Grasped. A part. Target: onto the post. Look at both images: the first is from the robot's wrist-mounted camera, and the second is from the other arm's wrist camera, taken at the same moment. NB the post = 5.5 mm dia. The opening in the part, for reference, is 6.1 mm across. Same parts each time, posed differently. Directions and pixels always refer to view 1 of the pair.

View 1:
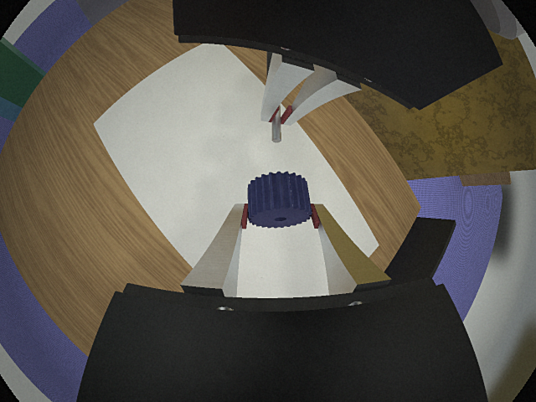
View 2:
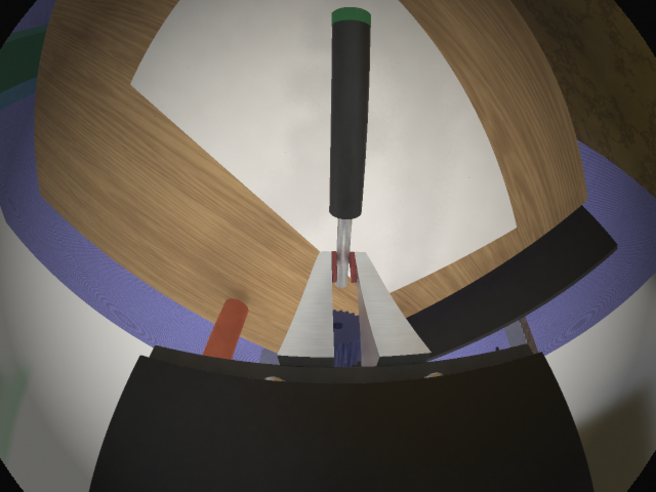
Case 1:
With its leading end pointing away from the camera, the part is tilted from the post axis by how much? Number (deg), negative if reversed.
14.1
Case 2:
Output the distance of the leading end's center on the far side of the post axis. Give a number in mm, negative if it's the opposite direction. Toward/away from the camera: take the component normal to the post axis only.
-1

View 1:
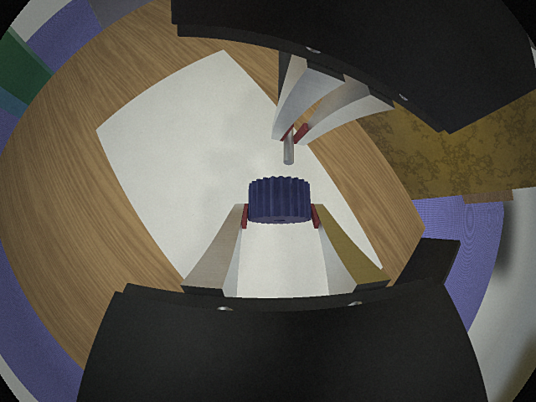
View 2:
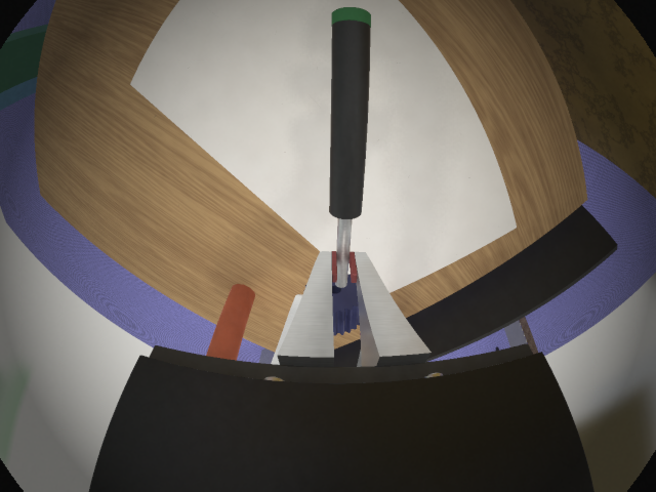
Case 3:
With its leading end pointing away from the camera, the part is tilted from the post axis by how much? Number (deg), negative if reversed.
-1.3
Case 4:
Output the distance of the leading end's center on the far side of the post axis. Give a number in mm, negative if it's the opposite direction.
7

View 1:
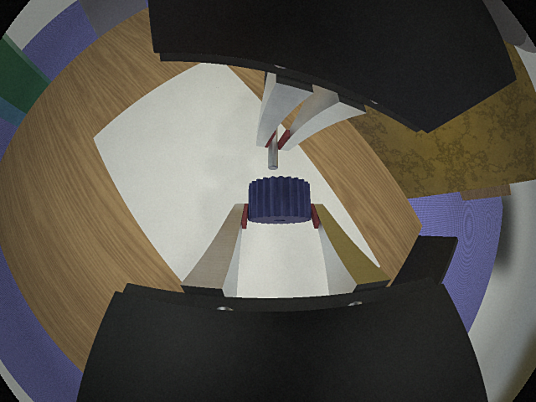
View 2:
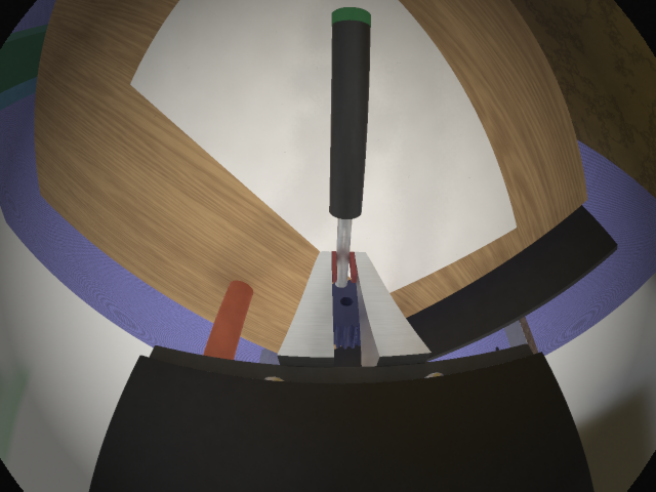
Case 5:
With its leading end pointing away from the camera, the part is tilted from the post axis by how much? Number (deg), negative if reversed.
-2.0
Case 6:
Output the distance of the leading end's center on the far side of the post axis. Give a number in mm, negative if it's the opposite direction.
0

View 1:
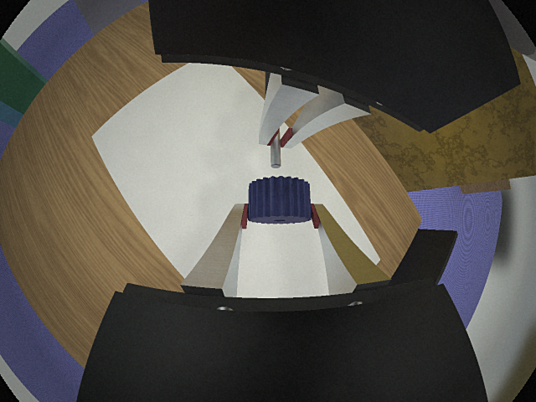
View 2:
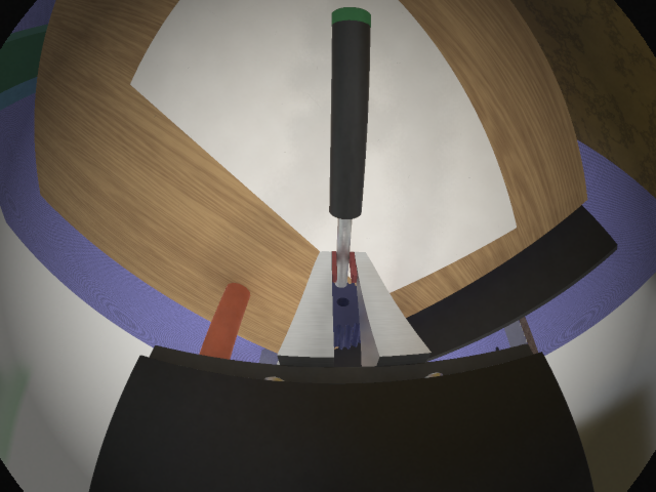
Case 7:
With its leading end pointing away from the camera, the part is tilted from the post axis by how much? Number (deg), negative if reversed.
0.0
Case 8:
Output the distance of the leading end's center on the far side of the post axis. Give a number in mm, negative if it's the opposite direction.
0
